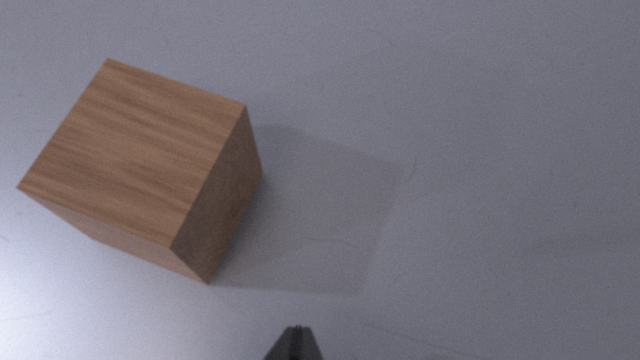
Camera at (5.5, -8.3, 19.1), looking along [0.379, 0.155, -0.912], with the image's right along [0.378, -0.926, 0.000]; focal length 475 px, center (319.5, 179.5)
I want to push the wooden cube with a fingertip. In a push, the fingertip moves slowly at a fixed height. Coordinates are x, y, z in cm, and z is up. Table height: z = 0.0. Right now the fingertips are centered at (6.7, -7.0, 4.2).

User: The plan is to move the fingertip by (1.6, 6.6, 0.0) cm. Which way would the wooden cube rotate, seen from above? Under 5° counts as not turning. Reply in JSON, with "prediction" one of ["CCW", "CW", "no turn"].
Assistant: {"prediction": "CW"}

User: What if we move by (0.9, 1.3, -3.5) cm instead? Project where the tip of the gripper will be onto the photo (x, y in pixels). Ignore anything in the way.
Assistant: (279, 307)

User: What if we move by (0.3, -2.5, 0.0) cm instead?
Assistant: (380, 354)

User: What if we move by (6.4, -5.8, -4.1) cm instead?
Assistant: (492, 249)

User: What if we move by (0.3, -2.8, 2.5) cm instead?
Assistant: (404, 353)

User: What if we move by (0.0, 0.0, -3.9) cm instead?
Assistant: (302, 344)

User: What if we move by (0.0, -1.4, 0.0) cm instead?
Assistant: (341, 350)
